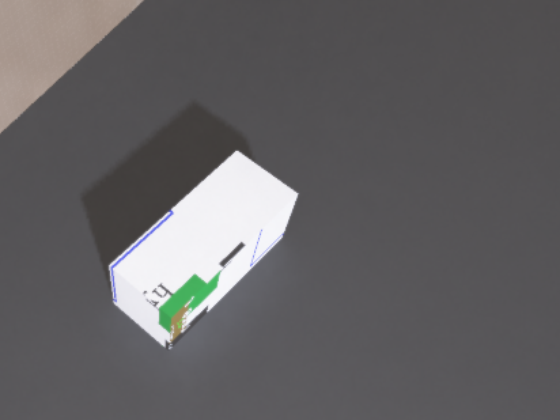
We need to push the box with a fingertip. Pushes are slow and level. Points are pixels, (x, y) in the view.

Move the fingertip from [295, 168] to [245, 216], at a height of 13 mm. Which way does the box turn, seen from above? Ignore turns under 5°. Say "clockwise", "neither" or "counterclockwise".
neither
